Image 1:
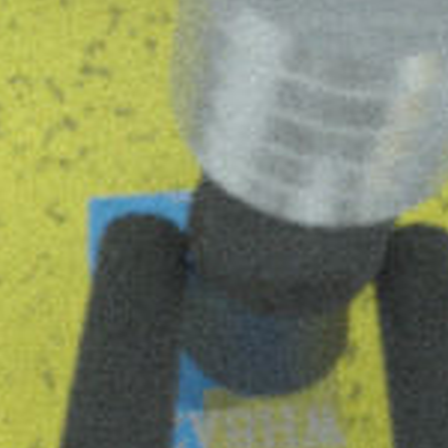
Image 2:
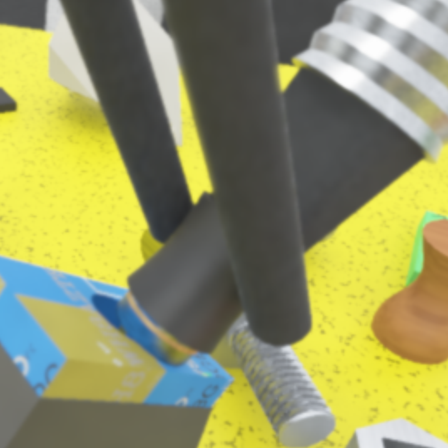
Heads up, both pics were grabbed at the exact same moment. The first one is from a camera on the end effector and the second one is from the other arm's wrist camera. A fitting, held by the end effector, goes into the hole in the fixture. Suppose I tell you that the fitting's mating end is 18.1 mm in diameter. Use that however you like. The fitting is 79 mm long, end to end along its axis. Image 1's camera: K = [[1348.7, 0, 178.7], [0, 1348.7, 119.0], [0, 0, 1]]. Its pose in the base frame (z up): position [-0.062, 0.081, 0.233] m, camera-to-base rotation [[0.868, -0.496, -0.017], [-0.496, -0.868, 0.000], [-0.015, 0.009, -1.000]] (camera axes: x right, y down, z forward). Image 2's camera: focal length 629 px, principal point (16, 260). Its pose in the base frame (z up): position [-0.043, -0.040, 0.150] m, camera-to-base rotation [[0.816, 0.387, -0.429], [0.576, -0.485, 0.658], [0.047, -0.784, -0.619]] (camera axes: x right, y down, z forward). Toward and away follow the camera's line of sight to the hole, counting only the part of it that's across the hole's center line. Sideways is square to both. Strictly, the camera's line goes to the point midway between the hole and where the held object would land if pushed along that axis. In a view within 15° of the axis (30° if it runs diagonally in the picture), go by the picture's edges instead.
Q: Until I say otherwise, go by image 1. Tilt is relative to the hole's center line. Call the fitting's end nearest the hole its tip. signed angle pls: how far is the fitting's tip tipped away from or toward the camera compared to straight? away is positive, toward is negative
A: -2°
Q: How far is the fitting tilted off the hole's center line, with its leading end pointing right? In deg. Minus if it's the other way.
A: -7
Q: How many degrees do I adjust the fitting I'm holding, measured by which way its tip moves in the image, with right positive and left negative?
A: 7°
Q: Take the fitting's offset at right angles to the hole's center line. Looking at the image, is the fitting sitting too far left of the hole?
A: No
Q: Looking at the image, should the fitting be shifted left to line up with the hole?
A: Yes
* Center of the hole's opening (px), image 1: (211, 338)
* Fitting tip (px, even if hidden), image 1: (256, 335)
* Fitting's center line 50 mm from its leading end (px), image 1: (314, 121)
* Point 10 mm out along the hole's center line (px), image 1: (209, 307)
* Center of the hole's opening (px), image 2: (130, 321)
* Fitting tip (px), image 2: (149, 334)
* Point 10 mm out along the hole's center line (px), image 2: (157, 283)
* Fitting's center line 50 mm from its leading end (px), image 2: (336, 136)
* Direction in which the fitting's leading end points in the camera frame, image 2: [-0.57, 0.73, 0.37]
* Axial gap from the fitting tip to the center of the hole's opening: 1.1 mm
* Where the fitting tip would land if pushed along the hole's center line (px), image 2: (146, 339)
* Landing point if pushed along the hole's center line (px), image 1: (256, 338)
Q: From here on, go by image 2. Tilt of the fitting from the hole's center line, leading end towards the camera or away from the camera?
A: Away
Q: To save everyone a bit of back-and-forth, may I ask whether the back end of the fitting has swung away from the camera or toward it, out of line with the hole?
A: Toward
